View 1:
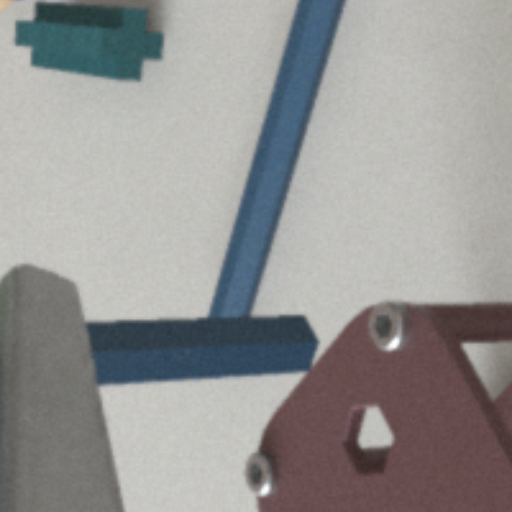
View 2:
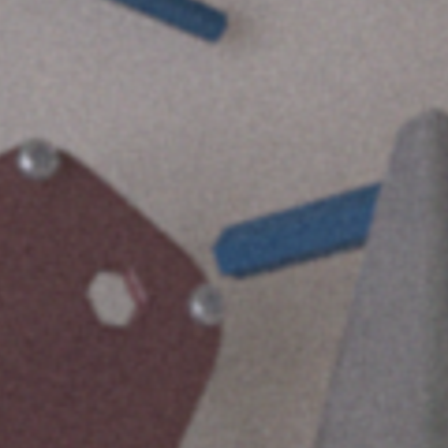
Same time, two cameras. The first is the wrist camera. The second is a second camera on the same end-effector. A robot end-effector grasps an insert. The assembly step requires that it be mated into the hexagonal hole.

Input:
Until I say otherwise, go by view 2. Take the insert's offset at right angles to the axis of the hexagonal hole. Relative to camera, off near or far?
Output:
Far

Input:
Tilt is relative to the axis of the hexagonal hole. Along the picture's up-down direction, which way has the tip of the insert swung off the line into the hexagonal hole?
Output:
Upward

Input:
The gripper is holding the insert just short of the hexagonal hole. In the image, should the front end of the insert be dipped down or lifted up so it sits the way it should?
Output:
down

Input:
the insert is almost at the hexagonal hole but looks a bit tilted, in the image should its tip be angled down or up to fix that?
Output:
its tip should be angled down.

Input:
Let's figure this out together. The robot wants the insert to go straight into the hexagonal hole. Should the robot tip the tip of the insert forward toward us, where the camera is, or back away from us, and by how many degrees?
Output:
Forward toward us, 2 degrees.

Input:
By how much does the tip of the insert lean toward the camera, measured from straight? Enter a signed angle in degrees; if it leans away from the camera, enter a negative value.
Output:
-2°
